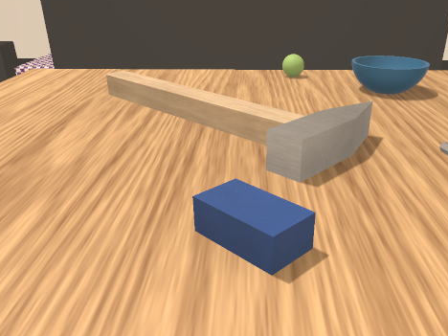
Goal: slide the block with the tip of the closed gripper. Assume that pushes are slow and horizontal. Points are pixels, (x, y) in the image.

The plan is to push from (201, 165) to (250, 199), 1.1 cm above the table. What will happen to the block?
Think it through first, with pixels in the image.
In the image, it goes mostly right.
The center of mass is at (251, 222).
The push's line passes above the center of mass.
Pushing right, above the center of mass, turns it clockwise.
Answer: It slides, and turns clockwise by about 10° (seen from above).
